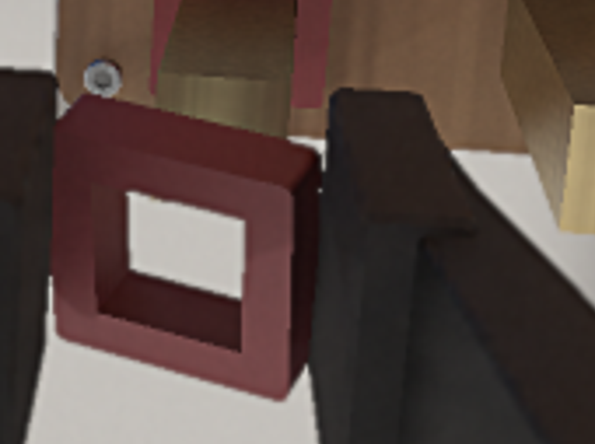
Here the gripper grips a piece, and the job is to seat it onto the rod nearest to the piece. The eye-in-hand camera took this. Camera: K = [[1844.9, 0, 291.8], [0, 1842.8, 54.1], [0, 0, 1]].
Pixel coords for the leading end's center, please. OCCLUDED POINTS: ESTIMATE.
[200, 224]
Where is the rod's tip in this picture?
[220, 142]
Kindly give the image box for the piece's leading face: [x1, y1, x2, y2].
[80, 87, 324, 357]
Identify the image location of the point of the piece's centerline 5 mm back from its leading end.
[171, 261]
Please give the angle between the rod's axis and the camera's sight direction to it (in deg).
17
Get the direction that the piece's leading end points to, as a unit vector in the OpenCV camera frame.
[0.37, -0.47, 0.80]
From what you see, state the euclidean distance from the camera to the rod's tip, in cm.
15.5 cm
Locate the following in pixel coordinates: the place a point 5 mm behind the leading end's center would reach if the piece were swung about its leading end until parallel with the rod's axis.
[196, 247]
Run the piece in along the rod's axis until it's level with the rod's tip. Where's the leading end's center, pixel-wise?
[213, 150]
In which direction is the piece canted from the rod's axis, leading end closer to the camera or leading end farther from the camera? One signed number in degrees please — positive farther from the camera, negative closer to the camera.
-19
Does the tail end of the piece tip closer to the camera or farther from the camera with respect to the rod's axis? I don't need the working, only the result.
Farther
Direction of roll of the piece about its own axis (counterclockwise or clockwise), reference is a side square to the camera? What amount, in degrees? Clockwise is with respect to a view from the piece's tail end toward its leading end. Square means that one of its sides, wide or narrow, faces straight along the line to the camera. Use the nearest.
30 degrees counterclockwise
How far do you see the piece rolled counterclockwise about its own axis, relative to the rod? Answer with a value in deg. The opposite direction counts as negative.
0
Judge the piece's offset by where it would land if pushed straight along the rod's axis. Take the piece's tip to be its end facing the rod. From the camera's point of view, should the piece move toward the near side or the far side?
Toward the near side.
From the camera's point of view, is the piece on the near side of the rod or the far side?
The far side.
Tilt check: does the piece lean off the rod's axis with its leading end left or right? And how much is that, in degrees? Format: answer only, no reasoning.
18 degrees right
